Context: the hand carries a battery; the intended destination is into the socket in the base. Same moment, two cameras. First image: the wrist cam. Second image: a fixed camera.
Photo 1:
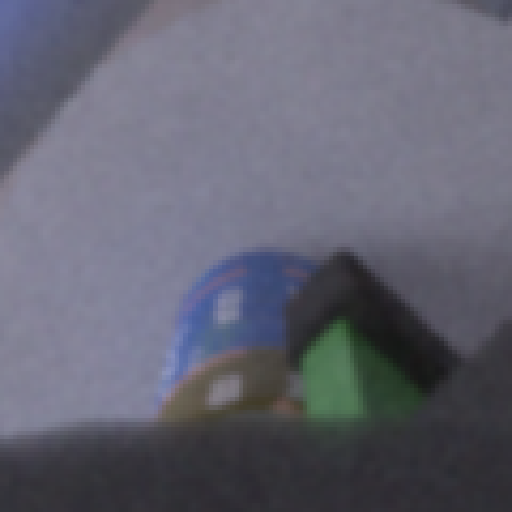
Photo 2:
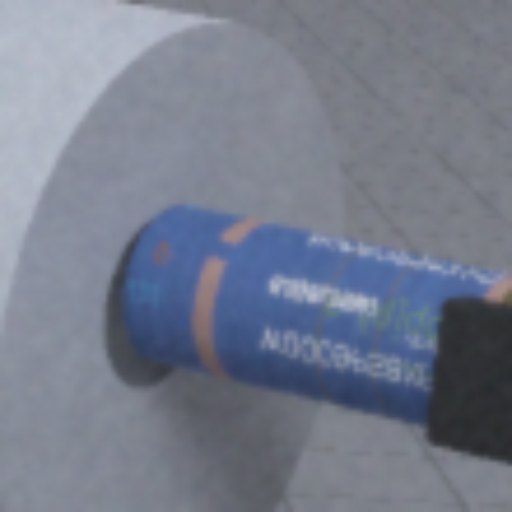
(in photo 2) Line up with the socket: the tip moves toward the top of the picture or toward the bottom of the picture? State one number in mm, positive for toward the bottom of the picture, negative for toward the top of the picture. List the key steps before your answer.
Tip at (167, 281), socket at (155, 301)
Gap along the axis ≈ 0.2 mm
Pushed straight in, it lands at (166, 281)
Its miss has a component of 22.0 px toward the top of the picture
Scale that way ≈ 7.64 px/mm
Offset = 22.0 / 7.64 = 2.9 mm
Answer: 2.9
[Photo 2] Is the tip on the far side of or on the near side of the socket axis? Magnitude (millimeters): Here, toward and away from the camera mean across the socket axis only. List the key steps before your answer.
Photo 2: tip at (167, 281), socket at (155, 301)
Photo 1: tip at (266, 338), socket at (271, 365)
Let g be the gap along the axis, d the offset away from photo 2's camera, and s the offset downward in photo 2
s ≈ -2.9 mm
In photo 2 it looks 0.9 mm out along the axis: 0.83 g + 0.55 d = 0.9
In photo 1 it looks -0.5 mm across the axis (right is positive): 0.82 d + 0.58 s = -0.5
Solving: g = 0.1 mm, d = 1.4 mm
Answer: far side, 1.4 mm
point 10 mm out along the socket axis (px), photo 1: (271, 385)
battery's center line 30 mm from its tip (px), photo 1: (266, 402)
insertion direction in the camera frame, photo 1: [0.00, -0.14, 0.99]
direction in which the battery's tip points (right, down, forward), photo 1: [0.00, -0.14, 0.99]
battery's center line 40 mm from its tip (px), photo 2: (418, 340)
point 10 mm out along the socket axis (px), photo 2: (216, 316)
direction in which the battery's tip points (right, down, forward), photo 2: [-0.84, -0.05, 0.55]
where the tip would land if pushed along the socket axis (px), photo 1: (266, 338)
